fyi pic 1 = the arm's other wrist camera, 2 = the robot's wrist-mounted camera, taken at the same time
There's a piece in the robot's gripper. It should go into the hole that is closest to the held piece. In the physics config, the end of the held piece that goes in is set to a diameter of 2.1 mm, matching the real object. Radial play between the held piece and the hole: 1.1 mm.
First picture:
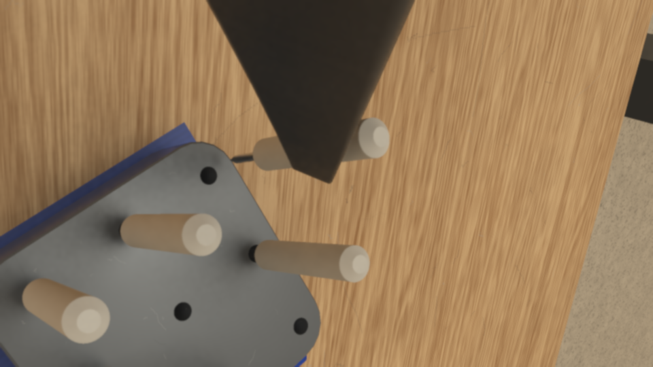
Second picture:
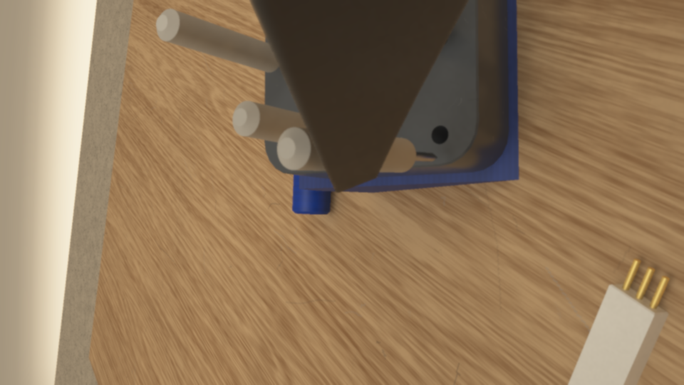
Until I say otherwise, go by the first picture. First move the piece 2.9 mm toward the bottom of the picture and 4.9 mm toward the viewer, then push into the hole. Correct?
Not yet. Tilt the piece's back end 4° toward the viewer, pivoting on its tip. Then make that move, and slide it straight in.
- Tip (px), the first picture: [230, 160]
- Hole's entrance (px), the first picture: [208, 175]
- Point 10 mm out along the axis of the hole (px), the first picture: [226, 173]
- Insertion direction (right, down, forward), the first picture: [-0.54, 0.04, 0.84]
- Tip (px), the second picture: [437, 157]
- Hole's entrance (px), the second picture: [439, 134]
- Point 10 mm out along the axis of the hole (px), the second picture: [420, 129]
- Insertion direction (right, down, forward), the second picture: [0.55, 0.05, 0.84]
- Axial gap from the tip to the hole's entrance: 3.0 mm
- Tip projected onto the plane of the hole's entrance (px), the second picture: [442, 158]
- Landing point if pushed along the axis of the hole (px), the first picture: [225, 161]
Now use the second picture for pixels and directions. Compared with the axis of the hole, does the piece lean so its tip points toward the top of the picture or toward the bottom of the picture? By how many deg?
Up, 4°
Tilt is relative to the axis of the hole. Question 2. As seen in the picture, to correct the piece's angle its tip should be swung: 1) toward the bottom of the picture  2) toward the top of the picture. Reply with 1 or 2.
1
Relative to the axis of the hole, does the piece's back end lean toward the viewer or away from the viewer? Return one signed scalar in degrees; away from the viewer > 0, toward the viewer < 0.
+1
